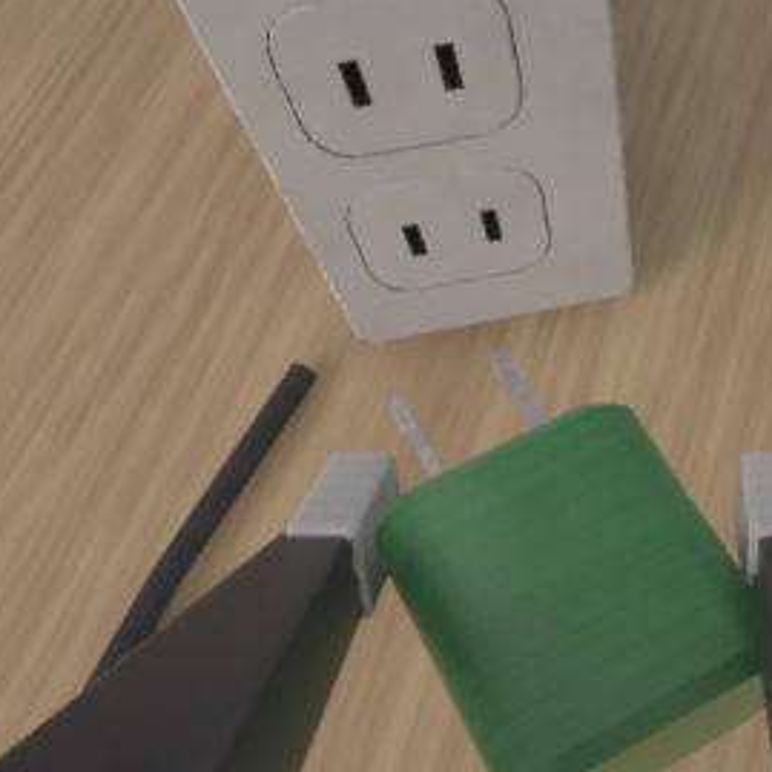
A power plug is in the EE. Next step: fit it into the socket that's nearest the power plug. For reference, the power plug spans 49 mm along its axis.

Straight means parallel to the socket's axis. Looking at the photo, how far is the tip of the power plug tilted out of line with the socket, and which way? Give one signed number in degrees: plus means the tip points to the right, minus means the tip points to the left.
-18°

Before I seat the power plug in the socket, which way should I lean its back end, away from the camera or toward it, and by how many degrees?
Away from the camera, by 3 degrees.

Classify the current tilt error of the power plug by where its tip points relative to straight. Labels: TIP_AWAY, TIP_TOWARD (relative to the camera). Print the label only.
TIP_AWAY

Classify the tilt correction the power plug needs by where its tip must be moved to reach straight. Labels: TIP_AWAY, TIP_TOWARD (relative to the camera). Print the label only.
TIP_TOWARD

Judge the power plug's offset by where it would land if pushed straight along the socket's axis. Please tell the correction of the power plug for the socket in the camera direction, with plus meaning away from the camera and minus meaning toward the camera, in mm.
-1.7 mm

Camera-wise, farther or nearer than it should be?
Farther
